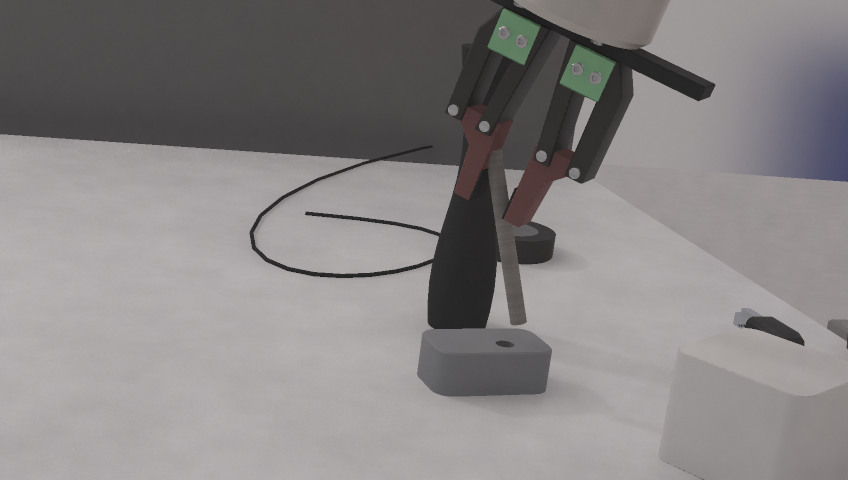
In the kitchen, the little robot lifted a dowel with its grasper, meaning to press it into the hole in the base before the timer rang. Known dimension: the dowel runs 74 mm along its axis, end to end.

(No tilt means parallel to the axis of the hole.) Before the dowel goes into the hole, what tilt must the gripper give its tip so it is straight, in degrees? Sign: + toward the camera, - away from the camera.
-6°
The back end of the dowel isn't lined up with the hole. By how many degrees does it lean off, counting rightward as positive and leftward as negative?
-17°
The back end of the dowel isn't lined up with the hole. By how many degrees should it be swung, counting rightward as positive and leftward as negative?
+17°
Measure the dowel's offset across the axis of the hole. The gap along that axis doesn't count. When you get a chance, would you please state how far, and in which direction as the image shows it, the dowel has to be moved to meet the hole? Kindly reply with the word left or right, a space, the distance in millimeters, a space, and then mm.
left 4.4 mm
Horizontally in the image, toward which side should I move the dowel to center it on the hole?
The left.
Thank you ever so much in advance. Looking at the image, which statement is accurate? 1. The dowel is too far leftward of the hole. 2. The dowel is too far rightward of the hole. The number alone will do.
2
